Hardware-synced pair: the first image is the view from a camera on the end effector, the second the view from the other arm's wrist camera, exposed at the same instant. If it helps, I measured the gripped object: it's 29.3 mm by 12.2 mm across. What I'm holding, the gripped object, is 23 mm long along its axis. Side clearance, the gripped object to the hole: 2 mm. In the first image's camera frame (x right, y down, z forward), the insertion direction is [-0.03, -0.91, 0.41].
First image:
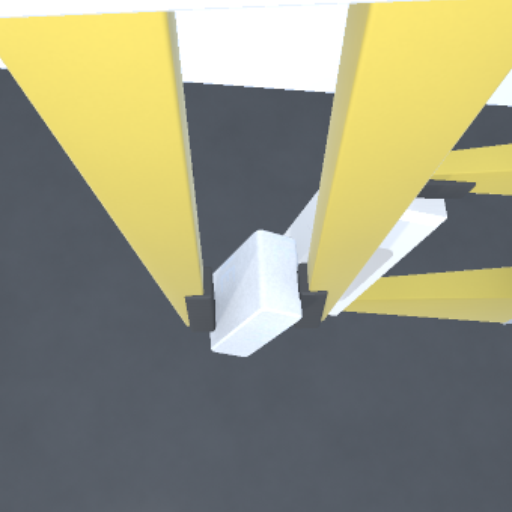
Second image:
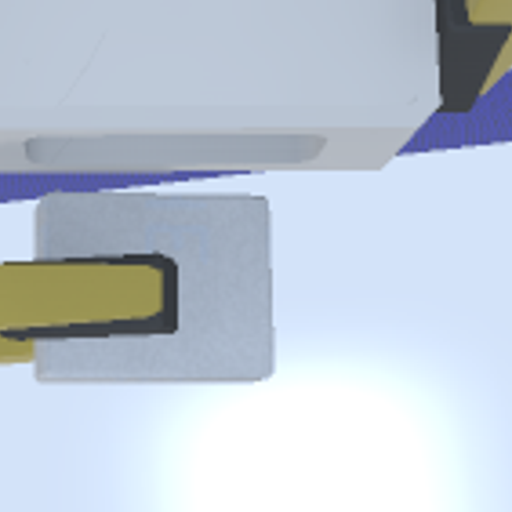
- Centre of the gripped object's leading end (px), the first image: (250, 259)
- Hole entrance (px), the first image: (343, 275)
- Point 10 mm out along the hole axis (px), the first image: (346, 305)
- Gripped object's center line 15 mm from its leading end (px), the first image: (252, 307)
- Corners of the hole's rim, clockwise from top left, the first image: (346, 241), (398, 250), (340, 303), (294, 296)
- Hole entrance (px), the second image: (174, 150)
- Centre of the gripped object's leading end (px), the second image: (151, 200)
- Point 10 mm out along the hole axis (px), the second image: (175, 238)
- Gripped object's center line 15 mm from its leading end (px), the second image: (152, 316)
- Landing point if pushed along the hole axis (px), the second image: (151, 197)
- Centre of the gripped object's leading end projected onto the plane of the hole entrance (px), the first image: (250, 257)
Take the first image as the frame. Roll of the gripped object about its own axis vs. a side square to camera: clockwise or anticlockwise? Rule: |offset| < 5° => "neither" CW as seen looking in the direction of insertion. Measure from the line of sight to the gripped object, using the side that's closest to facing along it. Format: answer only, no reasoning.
Clockwise
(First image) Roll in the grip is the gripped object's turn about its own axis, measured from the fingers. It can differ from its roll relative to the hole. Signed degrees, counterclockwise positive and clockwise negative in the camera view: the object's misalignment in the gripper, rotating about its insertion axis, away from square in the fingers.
-29°
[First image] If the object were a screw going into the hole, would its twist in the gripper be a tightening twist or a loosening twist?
It would be a tightening twist of 29 degrees.
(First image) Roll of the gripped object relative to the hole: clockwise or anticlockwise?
Clockwise
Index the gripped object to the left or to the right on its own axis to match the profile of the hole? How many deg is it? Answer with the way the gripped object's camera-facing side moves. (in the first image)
8° left
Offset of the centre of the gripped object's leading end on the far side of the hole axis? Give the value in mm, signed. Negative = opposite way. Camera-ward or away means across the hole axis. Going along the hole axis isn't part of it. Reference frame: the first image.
-15
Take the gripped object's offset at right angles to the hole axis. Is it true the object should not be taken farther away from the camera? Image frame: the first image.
No
